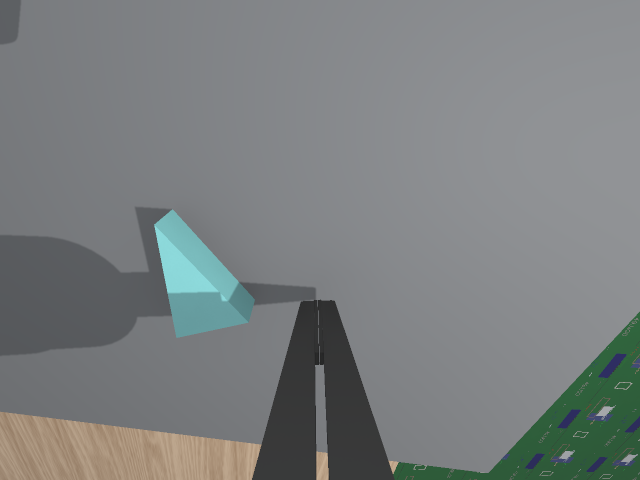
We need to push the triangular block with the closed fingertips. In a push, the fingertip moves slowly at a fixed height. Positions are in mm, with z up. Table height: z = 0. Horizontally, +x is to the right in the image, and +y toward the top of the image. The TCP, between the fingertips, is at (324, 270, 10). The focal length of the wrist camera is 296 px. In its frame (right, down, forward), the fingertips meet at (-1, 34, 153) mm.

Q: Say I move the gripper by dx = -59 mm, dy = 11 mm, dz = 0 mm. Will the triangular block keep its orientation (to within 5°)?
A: No
